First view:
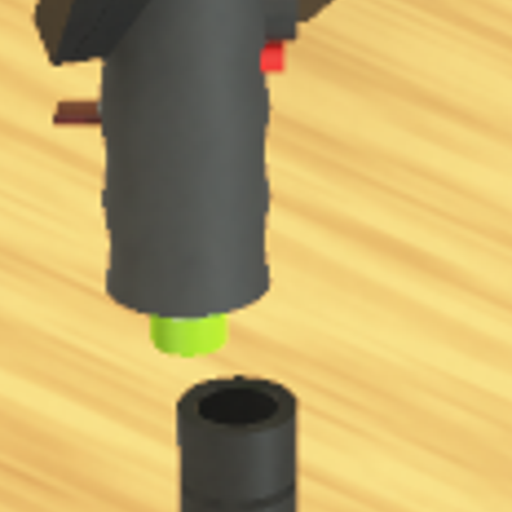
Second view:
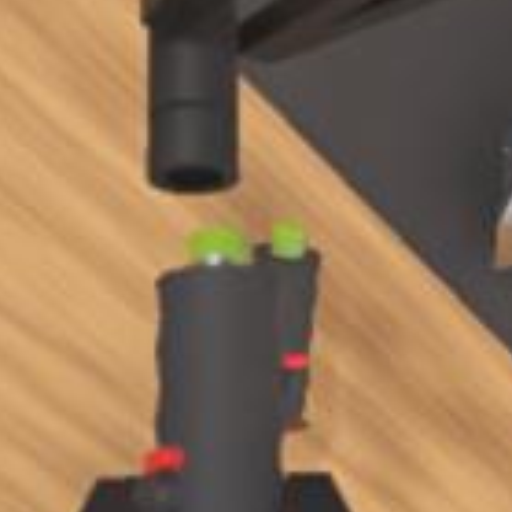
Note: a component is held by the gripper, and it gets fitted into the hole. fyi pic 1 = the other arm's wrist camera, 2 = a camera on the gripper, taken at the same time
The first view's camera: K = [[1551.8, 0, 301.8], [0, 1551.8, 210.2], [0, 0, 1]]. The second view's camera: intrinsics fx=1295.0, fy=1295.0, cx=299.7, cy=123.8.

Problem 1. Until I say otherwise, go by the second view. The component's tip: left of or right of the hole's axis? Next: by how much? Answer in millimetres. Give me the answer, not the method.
2.5 mm right
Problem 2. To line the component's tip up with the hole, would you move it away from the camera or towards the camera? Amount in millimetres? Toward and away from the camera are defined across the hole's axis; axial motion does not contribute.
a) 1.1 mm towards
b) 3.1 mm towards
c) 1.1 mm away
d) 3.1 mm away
b
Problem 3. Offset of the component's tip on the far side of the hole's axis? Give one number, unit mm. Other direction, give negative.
3.1
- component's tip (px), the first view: [189, 340]
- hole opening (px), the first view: [237, 404]
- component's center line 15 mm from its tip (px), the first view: [185, 165]
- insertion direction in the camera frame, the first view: [-0.01, 0.93, 0.36]
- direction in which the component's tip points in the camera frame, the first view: [-0.01, 0.93, 0.36]
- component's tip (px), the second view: [217, 236]
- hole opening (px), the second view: [193, 179]
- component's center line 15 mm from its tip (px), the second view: [219, 376]
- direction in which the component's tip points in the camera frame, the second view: [-0.03, -0.92, 0.40]
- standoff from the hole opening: 5.3 mm
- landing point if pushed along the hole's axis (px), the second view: [217, 189]
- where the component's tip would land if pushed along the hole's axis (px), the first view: [190, 397]
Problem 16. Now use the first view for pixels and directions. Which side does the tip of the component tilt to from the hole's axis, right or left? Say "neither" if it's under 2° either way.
neither
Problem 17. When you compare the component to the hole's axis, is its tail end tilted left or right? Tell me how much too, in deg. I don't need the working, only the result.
0.0°
